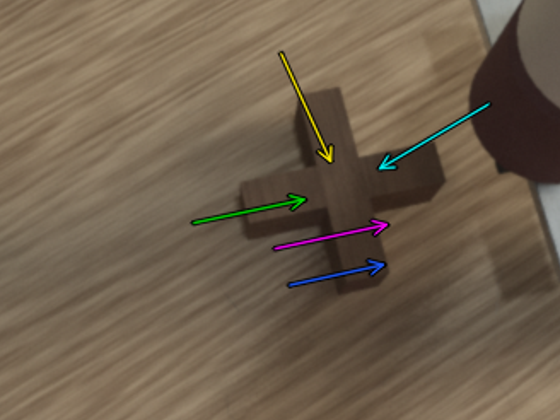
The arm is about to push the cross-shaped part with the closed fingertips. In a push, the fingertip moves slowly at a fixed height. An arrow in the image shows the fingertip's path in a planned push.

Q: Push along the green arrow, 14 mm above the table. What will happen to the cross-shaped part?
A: It slides along with almost no turn.
